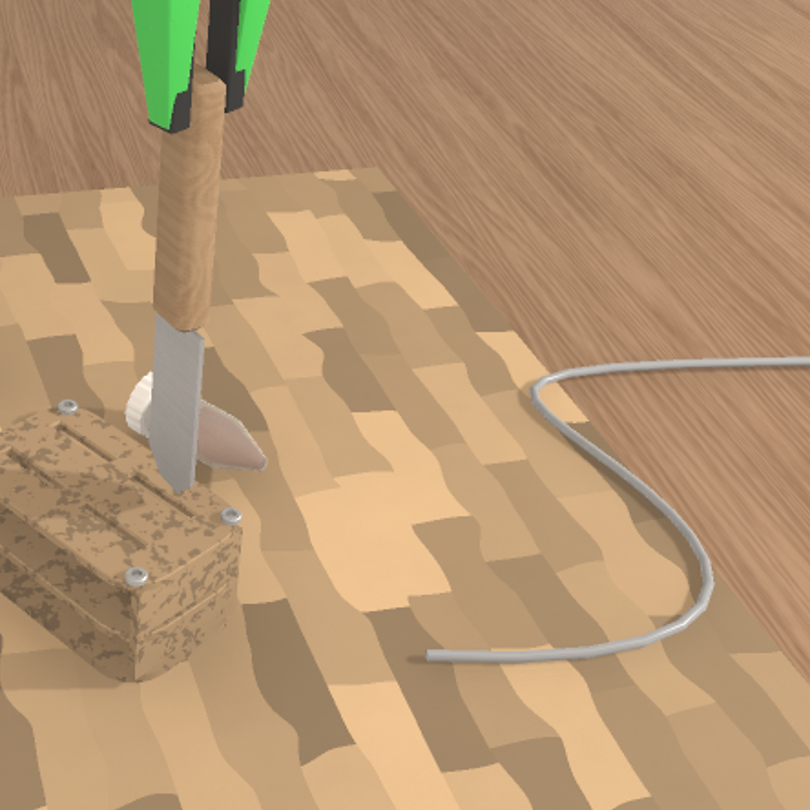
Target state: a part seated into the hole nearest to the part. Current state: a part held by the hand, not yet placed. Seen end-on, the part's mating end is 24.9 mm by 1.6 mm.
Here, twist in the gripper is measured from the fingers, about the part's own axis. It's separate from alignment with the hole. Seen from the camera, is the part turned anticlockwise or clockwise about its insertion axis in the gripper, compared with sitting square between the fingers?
Clockwise
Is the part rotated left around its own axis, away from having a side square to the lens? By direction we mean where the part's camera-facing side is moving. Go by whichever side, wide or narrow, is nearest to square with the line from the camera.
no
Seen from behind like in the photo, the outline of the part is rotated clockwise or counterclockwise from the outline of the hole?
clockwise
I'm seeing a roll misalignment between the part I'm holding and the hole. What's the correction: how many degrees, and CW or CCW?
14° CCW
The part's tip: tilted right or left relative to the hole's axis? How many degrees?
0 deg
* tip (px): (169, 483)
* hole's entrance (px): (161, 495)
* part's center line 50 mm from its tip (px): (178, 351)
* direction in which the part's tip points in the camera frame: [-0.06, 0.88, 0.47]
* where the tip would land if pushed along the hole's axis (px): (169, 495)
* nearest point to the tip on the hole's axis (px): (161, 483)
